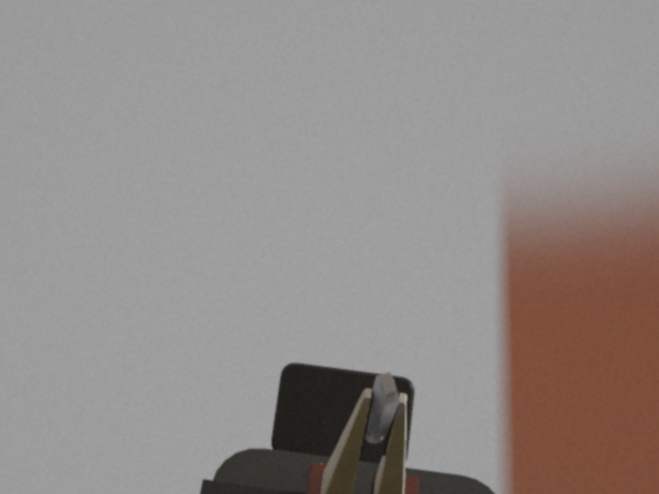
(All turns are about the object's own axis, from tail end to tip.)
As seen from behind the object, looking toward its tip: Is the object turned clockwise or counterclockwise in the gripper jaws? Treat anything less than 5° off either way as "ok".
clockwise
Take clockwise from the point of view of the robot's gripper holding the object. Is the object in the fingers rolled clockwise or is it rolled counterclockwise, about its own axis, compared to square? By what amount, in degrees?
24.4° clockwise
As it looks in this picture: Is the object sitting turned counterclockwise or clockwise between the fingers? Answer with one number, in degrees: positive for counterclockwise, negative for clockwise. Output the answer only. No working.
24.4
